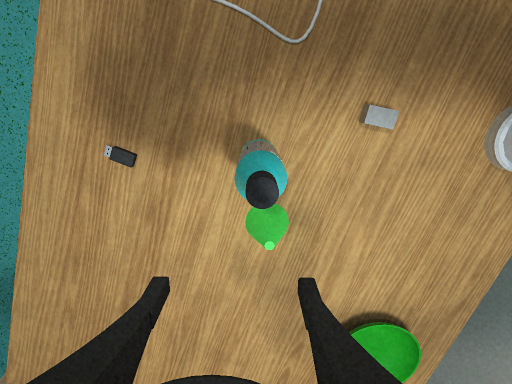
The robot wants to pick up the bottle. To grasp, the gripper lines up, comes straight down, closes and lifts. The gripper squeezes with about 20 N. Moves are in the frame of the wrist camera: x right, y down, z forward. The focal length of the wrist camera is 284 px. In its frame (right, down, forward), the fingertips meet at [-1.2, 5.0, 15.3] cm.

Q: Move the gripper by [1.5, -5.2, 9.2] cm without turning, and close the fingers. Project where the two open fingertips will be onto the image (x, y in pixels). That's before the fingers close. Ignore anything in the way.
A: [219, 189] and [299, 190]

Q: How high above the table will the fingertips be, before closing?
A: 14.6 cm

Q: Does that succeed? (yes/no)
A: yes

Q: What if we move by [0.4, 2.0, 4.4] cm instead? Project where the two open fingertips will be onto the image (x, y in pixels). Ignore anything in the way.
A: [195, 292] and [294, 293]

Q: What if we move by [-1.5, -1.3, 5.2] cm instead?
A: [171, 243] and [266, 244]

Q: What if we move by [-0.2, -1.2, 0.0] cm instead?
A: [165, 262] and [293, 263]

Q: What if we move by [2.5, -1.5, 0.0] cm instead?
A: [215, 255] and [343, 256]
